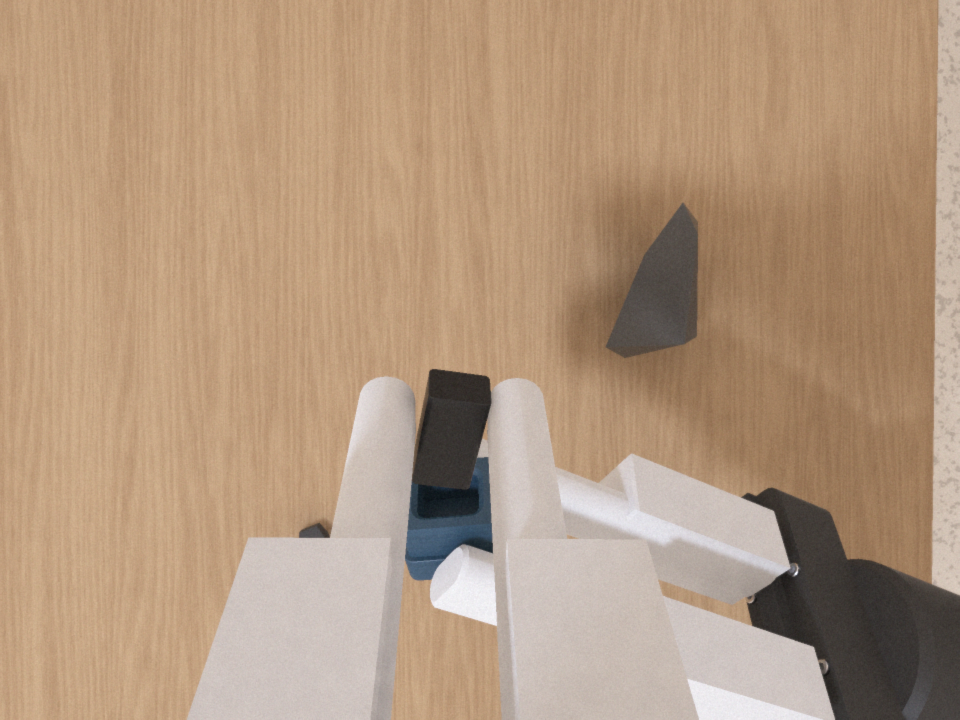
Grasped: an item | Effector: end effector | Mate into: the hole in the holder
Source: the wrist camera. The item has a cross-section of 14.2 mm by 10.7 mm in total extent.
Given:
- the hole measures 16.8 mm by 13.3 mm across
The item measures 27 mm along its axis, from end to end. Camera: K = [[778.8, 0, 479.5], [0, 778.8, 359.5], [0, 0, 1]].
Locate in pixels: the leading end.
[440, 471]

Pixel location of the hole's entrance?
[447, 492]

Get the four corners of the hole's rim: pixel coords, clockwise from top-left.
[417, 475], [477, 470], [478, 510], [415, 515]

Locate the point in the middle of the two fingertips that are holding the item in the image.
[451, 413]

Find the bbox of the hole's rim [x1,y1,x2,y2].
[415, 470, 478, 515]

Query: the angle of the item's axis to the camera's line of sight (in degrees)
46°

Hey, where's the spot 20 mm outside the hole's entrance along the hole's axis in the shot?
[436, 446]

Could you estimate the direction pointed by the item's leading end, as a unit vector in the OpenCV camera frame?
[-0.19, 0.79, 0.59]

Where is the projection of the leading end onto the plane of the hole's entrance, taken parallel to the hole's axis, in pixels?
[451, 516]

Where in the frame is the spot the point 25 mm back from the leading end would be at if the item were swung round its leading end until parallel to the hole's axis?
[424, 404]

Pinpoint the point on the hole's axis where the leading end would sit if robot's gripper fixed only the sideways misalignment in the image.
[436, 447]

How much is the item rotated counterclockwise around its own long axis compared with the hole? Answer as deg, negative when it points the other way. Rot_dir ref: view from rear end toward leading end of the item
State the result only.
0

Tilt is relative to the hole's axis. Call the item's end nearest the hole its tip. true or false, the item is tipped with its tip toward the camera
true

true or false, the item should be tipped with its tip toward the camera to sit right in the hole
false

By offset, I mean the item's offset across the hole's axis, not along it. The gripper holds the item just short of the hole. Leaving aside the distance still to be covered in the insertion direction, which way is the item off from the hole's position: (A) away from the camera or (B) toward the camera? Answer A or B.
B

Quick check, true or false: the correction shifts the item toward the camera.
False

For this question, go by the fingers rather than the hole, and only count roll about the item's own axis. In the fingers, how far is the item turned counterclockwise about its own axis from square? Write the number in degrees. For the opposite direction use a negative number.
1

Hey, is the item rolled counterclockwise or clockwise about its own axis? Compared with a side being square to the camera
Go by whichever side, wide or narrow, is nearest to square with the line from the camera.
counterclockwise
